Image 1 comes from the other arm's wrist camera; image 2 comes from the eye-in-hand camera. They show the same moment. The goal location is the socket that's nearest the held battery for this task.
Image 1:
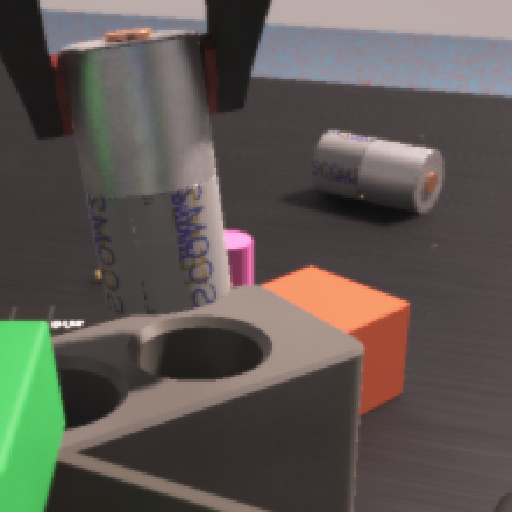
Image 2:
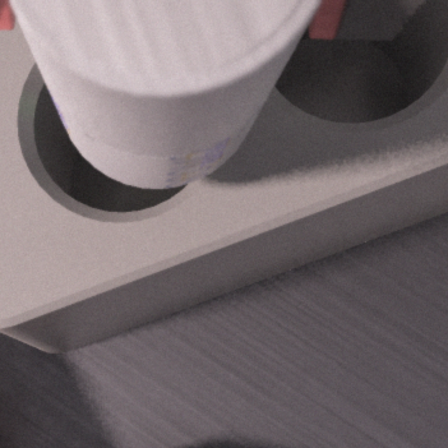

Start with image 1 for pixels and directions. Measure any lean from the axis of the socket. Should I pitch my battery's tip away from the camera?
Yes.
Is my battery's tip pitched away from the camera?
No.
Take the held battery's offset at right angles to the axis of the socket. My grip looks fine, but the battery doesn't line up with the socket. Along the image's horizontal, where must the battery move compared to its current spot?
To the right of it.
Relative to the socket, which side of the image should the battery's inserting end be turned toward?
Left
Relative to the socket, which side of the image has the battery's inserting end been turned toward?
Right
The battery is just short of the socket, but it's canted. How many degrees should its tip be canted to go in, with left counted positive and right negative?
+6.5°
